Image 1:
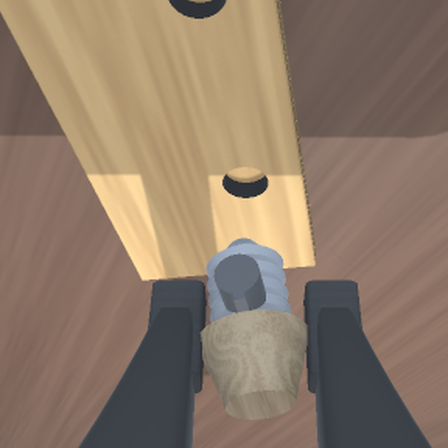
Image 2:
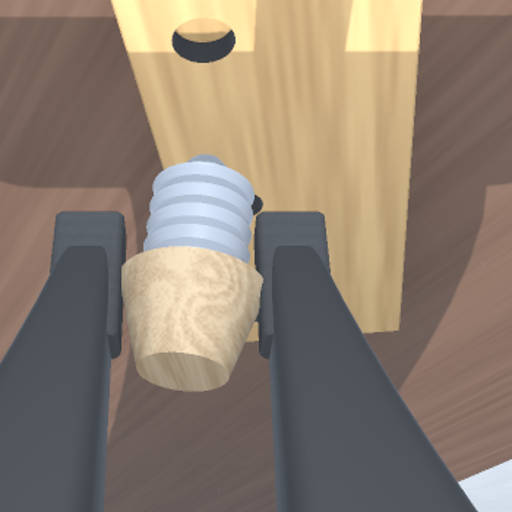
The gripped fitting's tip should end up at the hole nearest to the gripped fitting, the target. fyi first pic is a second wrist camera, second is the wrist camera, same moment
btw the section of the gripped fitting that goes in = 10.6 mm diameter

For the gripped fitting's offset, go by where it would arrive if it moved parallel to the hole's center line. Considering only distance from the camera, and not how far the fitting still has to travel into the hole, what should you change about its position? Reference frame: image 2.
Move it closer to the camera
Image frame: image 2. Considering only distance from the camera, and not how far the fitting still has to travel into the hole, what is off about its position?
It is too far from the camera
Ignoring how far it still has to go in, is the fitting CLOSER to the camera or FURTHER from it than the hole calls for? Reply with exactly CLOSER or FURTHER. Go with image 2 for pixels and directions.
FURTHER
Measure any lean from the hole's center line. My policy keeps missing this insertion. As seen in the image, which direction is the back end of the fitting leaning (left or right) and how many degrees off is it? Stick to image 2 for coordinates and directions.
Left, 6 degrees
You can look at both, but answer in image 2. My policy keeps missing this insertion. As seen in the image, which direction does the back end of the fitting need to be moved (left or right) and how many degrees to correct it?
Right, 6 degrees
